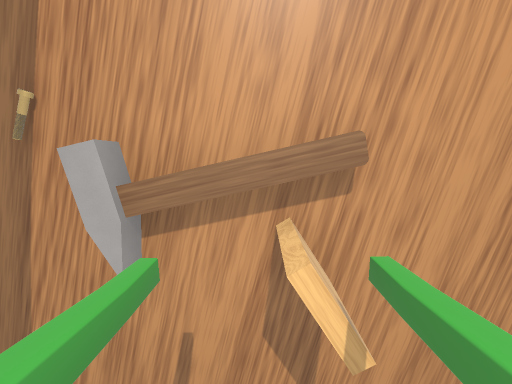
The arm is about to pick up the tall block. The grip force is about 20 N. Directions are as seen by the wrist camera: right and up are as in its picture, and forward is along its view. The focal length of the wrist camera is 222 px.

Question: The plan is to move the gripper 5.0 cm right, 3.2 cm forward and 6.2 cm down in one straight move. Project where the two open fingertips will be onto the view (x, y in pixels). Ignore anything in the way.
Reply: [265, 353] and [425, 353]

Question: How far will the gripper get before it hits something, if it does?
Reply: All the way
